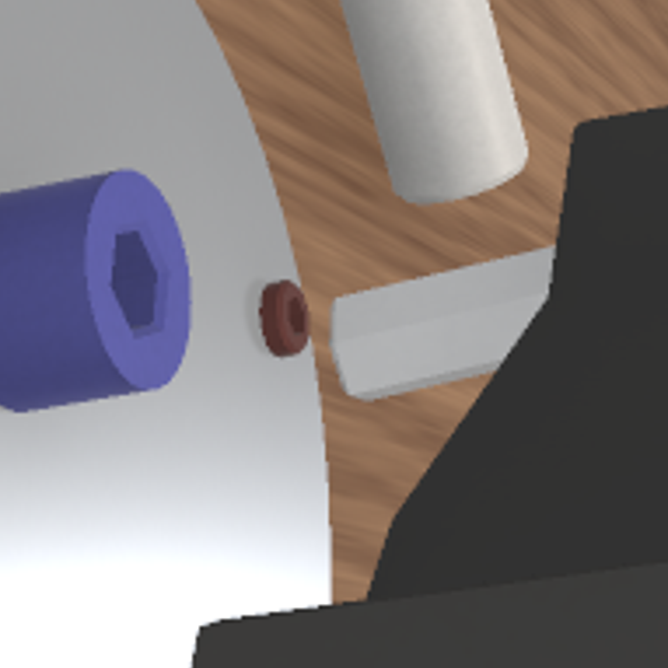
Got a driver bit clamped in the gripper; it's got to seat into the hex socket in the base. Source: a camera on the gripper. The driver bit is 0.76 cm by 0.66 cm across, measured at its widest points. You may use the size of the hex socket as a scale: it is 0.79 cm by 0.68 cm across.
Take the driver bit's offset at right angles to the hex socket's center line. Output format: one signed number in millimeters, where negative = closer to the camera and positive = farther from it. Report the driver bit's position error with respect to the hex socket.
-4
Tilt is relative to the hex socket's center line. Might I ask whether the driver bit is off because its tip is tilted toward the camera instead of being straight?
Yes
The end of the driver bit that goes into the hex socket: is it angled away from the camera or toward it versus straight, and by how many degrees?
Toward the camera, 5°
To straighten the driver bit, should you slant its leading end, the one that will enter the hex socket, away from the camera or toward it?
away
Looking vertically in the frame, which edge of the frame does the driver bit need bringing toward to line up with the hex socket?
The top edge
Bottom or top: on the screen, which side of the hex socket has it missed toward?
bottom
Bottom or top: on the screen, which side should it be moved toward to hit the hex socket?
top
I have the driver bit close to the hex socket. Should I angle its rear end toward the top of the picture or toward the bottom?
Bottom
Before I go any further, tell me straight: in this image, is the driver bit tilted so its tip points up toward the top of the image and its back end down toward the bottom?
No
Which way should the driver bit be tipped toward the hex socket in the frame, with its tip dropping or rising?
rising
